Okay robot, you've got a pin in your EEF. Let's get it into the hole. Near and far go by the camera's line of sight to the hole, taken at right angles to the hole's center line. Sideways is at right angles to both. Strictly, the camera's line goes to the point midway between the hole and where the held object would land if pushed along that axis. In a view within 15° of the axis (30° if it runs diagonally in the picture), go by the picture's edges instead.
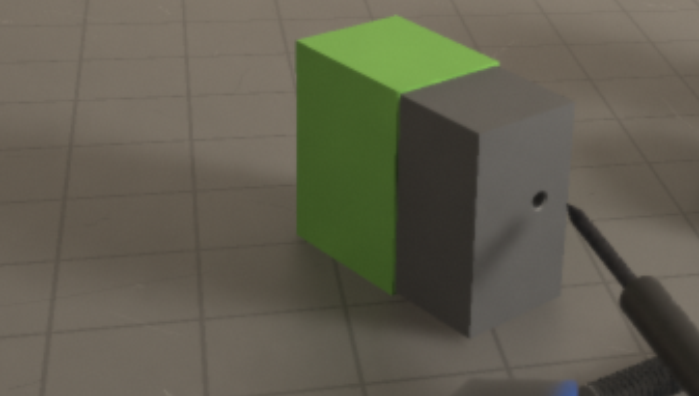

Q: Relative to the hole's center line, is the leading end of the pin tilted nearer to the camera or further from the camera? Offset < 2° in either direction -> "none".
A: Further

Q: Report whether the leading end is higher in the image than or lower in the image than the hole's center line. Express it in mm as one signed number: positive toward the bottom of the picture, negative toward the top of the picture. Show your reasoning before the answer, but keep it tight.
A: Leading end at (567, 204), hole at (539, 200)
Gap along the axis ≈ 7.7 mm
Pushed straight in, it lands at (545, 192)
Its miss has a component of 9.8 px toward the top of the picture
Scale that way ≈ 4.18 px/mm
Offset = 9.8 / 4.18 = 2.3 mm
Answer: -2.3

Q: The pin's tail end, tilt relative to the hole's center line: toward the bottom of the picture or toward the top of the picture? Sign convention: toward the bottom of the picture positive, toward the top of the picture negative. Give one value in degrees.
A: 15

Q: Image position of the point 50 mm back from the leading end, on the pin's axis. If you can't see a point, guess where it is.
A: (661, 321)

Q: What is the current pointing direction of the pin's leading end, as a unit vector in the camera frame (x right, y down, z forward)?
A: [-0.45, -0.42, 0.79]

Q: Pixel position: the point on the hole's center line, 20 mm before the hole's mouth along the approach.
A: (599, 232)
